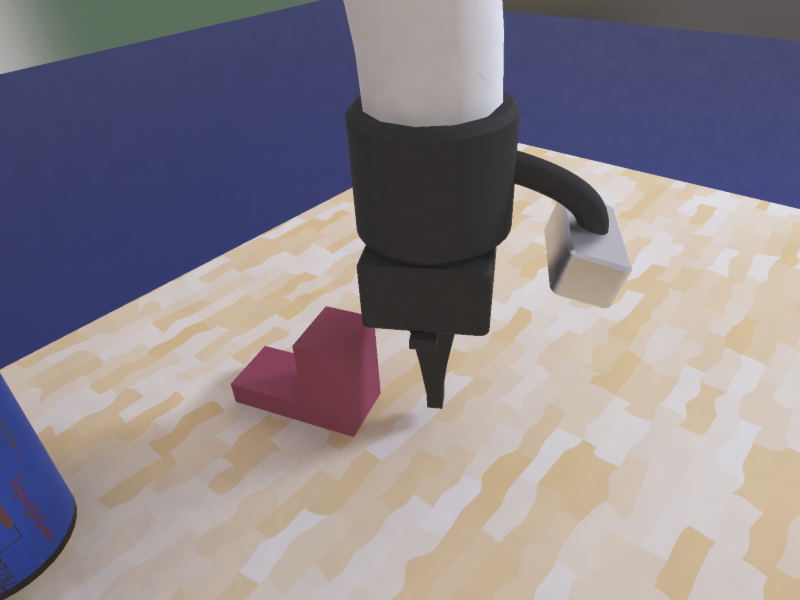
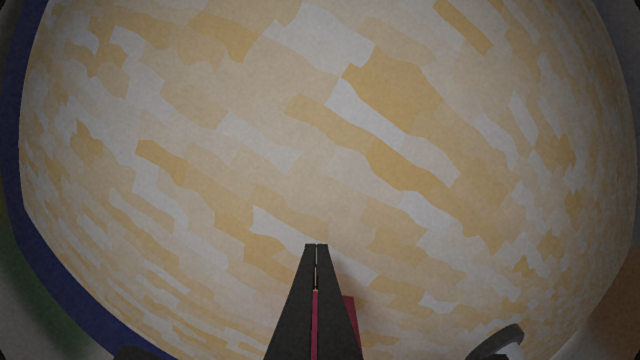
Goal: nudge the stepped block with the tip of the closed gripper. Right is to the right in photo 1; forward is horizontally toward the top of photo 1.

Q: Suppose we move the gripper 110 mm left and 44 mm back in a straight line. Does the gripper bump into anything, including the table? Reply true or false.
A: true
